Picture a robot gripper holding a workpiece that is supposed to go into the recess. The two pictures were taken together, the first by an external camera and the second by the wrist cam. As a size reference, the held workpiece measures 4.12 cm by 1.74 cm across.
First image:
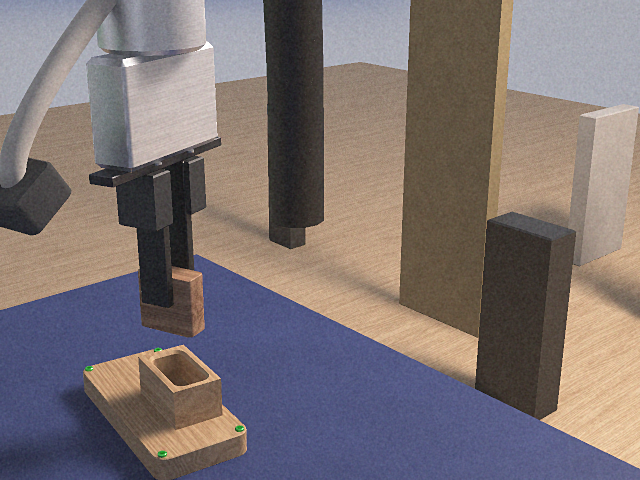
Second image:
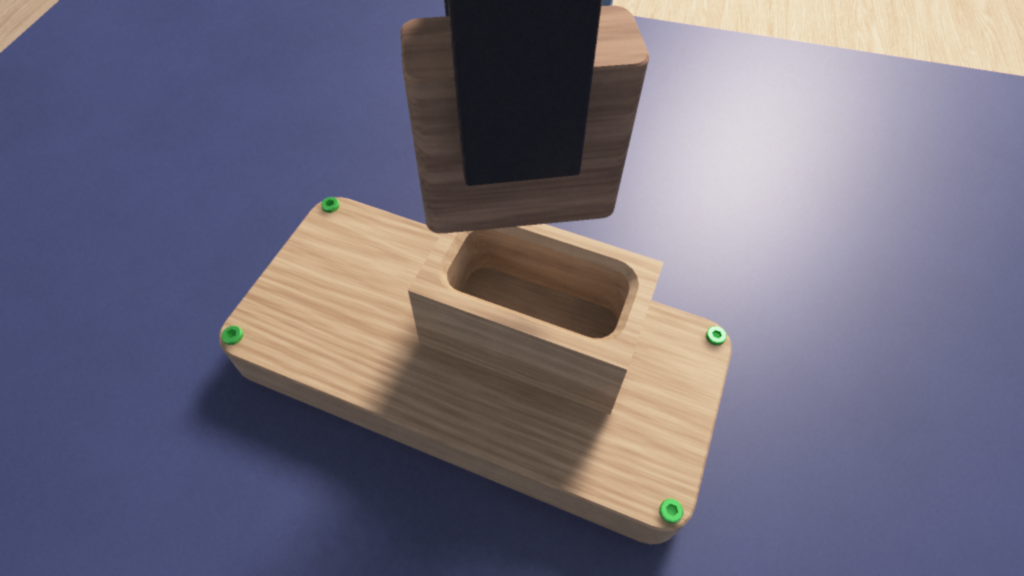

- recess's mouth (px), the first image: (178, 367)
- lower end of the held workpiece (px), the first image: (172, 327)
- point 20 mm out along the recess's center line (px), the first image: (177, 340)
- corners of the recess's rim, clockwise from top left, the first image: (149, 357), (179, 349), (209, 377), (178, 386)
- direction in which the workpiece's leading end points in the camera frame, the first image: [0.00, 0.94, 0.35]
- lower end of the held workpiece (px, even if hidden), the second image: (517, 196)
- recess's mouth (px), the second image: (538, 276)
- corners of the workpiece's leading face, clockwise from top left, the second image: (424, 177), (598, 162), (614, 216), (428, 234)
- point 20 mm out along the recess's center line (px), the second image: (542, 226)
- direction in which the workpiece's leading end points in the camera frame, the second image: [-0.02, 0.55, 0.83]
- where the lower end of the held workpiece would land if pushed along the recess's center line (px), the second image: (515, 267)
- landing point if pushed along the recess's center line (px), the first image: (175, 363)

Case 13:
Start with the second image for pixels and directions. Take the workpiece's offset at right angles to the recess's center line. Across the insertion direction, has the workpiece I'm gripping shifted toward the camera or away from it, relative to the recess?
It has shifted away from the camera.

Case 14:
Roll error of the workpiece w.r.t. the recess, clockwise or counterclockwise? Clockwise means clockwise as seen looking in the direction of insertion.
counterclockwise

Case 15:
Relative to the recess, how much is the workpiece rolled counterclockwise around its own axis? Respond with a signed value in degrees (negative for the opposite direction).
30
